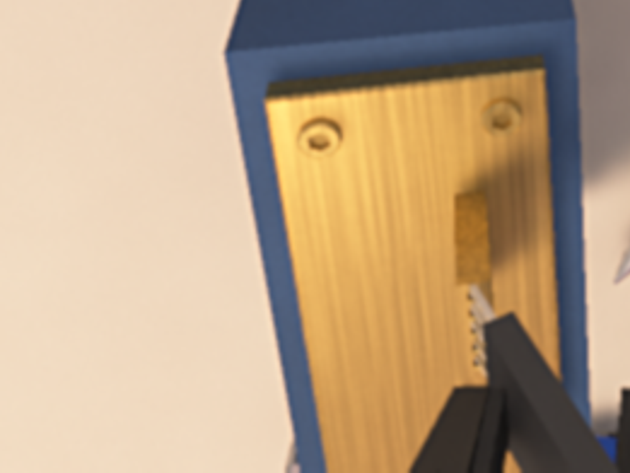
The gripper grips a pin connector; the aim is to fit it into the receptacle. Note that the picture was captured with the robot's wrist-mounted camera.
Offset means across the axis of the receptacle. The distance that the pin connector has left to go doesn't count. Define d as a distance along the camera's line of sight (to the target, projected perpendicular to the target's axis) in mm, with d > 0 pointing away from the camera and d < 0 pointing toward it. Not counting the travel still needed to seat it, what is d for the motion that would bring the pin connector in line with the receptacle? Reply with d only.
2.8

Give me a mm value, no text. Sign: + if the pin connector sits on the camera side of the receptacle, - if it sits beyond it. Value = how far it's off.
2.8

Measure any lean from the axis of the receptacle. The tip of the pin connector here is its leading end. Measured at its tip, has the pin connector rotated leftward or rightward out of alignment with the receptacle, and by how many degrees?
Leftward, 21°
